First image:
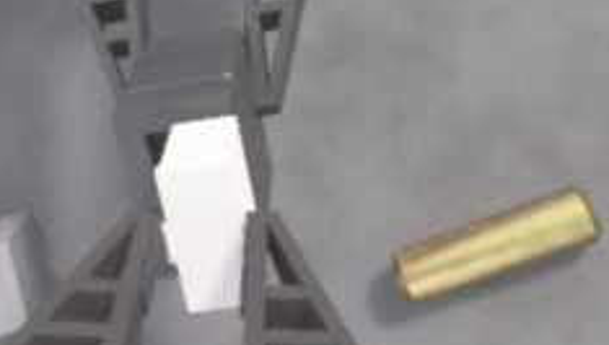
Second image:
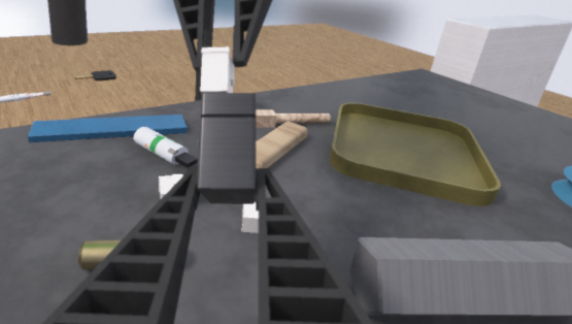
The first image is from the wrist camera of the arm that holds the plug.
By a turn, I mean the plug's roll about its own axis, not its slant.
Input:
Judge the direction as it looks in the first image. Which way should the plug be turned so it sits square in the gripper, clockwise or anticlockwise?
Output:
Clockwise

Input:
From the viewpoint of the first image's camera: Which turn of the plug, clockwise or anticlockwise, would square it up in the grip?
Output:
Clockwise

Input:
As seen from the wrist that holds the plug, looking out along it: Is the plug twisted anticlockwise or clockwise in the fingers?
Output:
Anticlockwise

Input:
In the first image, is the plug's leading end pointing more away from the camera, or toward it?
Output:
Away

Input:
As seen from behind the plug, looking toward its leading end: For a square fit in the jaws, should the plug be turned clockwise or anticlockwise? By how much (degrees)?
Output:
Clockwise, 11°
